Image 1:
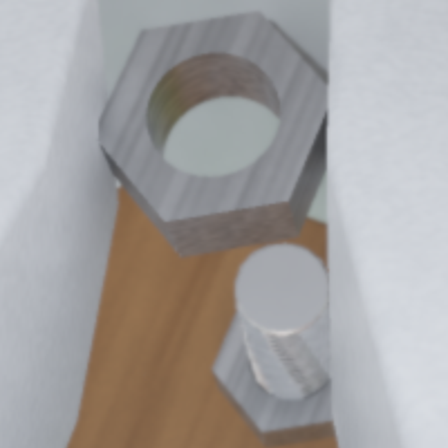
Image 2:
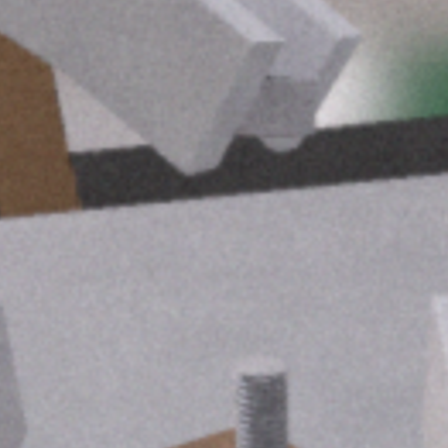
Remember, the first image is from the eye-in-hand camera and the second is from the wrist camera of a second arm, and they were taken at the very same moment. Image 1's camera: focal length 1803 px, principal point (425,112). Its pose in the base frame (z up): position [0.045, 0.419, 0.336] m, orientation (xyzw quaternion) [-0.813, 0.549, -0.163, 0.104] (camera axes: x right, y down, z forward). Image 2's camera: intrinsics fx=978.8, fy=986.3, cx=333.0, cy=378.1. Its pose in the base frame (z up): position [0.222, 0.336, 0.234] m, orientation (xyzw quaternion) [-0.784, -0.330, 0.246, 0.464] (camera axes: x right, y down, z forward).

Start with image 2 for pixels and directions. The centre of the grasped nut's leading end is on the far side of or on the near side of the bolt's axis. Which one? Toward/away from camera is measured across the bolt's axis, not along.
far side
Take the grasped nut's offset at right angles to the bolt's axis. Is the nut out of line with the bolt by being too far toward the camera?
No
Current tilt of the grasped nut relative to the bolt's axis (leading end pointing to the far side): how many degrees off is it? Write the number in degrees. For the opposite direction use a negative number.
-2
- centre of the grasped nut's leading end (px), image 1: (227,155)
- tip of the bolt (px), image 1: (282,287)
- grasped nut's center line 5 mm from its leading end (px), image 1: (219,131)
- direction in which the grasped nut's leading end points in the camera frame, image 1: [0.02, 0.39, 0.92]
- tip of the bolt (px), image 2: (261,365)
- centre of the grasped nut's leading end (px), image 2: (260,132)
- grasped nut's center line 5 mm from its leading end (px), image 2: (260,100)
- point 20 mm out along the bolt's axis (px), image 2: (260,253)
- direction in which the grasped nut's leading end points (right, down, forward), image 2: [-0.04, 0.94, 0.33]
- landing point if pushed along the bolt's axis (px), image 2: (262,359)
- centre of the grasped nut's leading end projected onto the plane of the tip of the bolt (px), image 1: (256,302)
